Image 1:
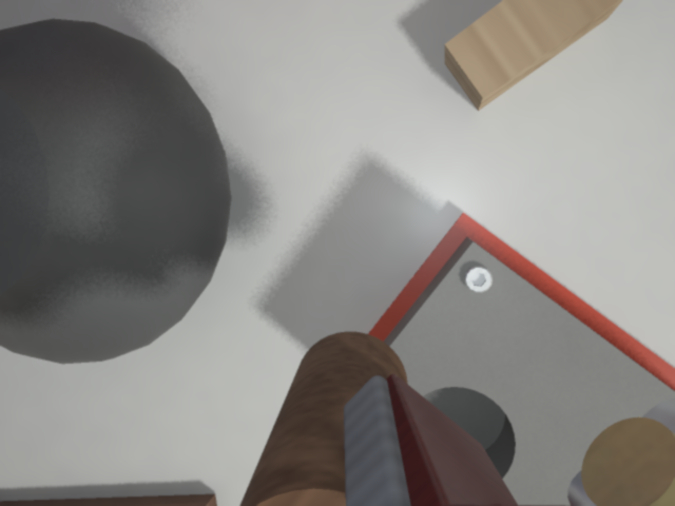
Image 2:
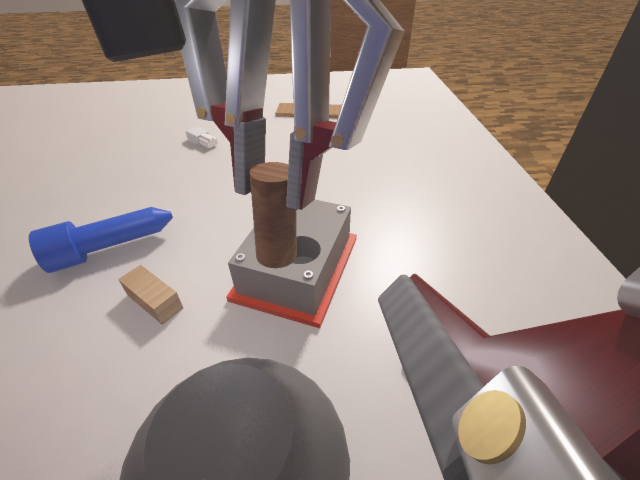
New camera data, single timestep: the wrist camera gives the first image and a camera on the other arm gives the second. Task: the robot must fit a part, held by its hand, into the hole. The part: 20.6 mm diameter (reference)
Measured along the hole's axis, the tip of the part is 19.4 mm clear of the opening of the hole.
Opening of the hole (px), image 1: x=457, y=441
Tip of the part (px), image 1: x=351, y=385
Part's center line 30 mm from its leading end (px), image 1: x=337, y=482
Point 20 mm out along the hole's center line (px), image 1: x=460, y=489
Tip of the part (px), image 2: x=276, y=255
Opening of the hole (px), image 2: x=300, y=249
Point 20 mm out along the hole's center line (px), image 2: x=299, y=224
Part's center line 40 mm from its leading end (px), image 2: x=273, y=185
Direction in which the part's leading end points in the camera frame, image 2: [-0.04, 0.81, 0.58]
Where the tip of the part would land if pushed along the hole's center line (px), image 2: x=279, y=280
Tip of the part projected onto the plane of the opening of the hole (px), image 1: x=366, y=357
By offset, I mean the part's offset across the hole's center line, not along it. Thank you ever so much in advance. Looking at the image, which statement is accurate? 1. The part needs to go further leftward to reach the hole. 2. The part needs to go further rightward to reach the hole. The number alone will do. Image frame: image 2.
2
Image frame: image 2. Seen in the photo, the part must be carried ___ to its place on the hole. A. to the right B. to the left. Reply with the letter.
A
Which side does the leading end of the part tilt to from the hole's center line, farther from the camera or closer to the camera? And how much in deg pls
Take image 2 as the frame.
Closer, 7°
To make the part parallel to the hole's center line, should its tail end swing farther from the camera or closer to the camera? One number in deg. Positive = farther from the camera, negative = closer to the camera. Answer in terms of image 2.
-7
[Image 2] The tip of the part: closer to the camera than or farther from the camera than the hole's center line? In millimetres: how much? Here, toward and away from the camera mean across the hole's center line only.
Closer, 22.5 mm
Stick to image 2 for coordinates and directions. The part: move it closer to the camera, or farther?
Farther
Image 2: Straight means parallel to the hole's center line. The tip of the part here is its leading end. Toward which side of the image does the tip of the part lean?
Left
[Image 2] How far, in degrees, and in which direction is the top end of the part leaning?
4° to the right
